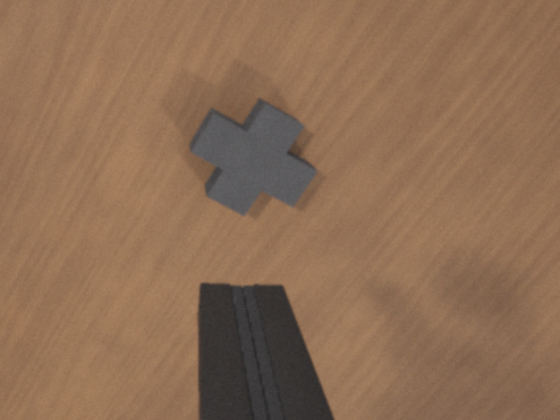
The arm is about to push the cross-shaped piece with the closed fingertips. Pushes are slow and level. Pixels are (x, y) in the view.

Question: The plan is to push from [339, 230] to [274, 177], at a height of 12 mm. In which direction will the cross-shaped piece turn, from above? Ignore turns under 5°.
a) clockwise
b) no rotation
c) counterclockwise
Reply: b
